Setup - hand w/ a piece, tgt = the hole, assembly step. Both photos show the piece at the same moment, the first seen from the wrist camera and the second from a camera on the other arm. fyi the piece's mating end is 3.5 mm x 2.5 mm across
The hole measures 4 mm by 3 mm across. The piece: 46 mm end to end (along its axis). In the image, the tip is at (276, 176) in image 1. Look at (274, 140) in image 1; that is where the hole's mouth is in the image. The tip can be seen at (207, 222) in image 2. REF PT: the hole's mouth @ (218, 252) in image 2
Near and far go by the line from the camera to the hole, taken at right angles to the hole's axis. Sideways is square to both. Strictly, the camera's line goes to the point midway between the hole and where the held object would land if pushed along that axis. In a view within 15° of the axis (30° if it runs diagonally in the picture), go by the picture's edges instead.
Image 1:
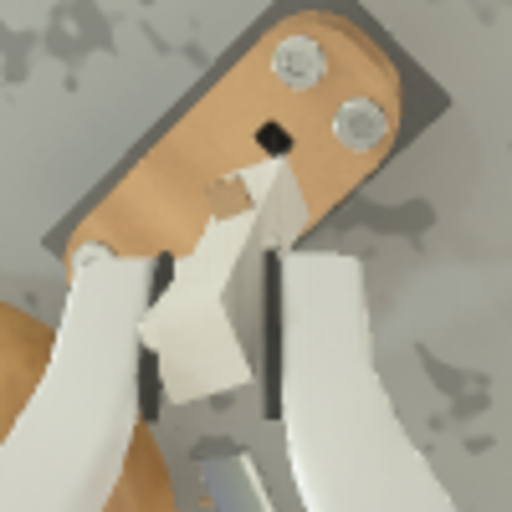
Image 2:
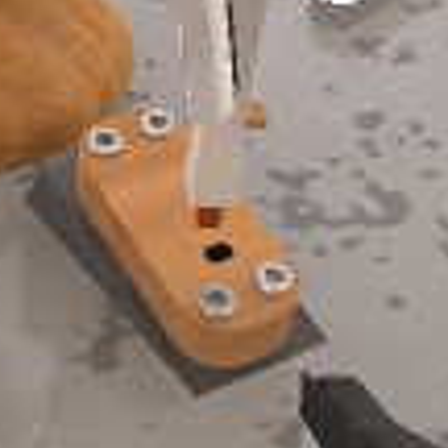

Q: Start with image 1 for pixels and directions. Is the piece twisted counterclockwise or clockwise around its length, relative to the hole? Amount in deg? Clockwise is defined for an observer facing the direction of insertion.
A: Hard to tell from this view: probably between 43° clockwise and 4° clockwise. I'd look again from closer, or from another side.

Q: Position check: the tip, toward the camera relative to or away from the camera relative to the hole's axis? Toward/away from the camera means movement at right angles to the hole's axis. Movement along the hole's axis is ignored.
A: away

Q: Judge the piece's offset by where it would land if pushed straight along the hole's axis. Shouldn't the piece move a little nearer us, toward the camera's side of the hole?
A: Yes

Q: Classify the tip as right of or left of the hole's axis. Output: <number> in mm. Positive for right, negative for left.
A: 2

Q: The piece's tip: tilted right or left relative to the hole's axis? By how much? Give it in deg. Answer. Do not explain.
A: left, 1°

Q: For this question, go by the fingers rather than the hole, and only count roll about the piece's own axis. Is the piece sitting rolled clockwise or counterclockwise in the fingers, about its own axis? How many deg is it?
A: Can't tell exactly from this view: probably between 1° clockwise and 37° counterclockwise. A closer look or another angle would help.
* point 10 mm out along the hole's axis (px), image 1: (260, 163)
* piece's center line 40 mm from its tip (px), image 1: (209, 321)
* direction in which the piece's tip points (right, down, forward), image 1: [0.14, -0.37, 0.92]
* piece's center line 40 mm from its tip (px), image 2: (234, 2)
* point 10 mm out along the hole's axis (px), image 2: (226, 206)
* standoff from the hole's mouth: 7 mm
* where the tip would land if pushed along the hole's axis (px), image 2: (202, 255)
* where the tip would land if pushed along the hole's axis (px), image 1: (286, 158)
